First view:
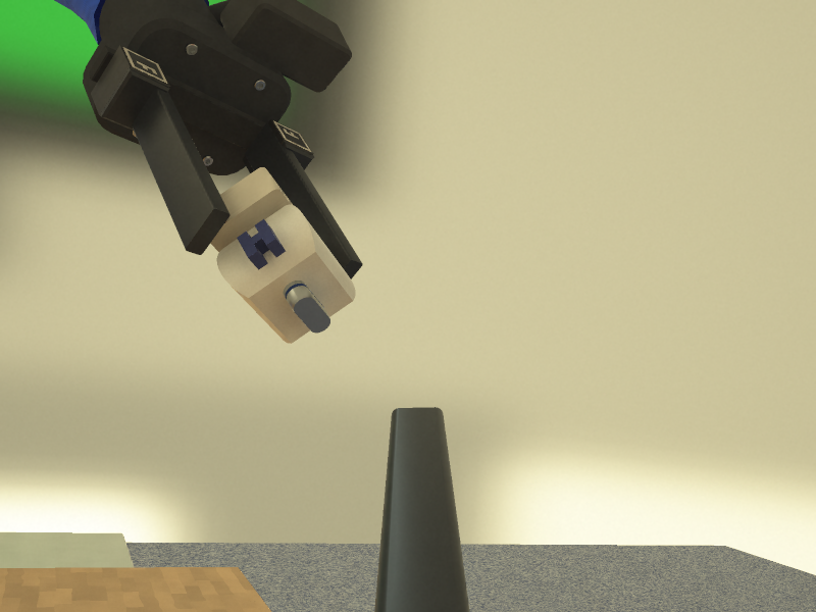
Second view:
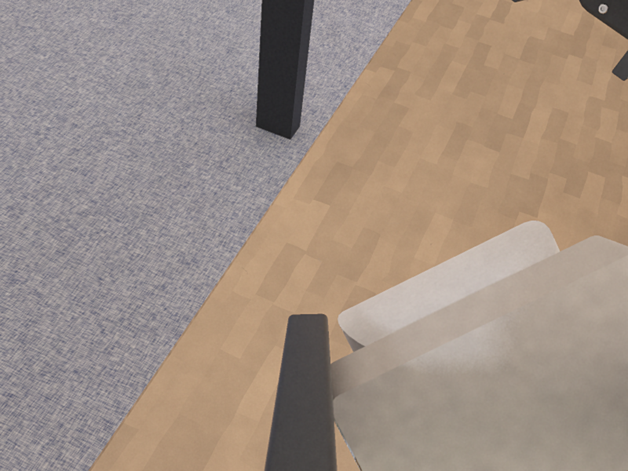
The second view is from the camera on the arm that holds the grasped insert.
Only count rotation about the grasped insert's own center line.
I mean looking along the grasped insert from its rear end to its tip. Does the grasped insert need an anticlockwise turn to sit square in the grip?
no
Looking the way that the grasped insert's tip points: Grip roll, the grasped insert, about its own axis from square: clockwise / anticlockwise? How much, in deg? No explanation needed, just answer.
anticlockwise, 25°
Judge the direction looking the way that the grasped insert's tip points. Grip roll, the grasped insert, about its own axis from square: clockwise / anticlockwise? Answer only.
anticlockwise
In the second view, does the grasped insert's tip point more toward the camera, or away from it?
away
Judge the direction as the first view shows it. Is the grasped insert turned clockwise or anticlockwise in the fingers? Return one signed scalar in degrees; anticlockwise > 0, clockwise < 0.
-25
